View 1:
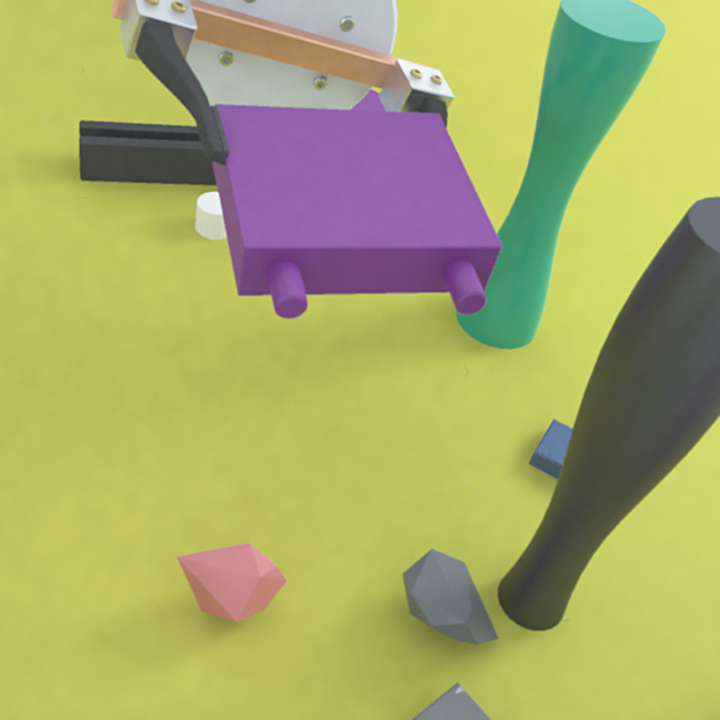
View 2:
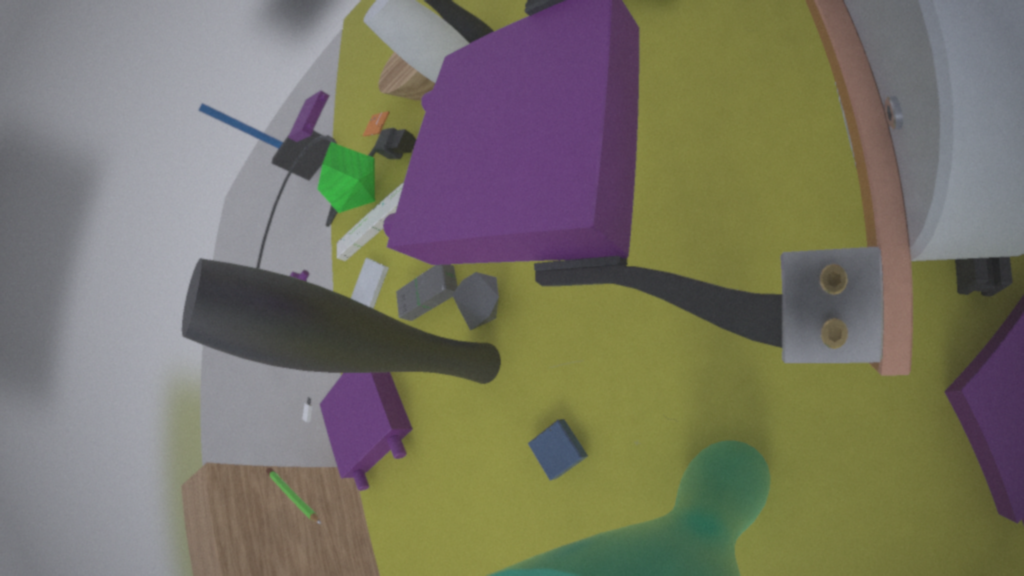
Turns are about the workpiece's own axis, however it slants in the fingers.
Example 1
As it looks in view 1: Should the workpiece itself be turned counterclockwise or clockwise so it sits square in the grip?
Clockwise
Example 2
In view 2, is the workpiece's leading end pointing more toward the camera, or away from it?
Away
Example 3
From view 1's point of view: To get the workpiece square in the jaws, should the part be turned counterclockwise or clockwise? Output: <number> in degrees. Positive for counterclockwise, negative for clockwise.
-13.8
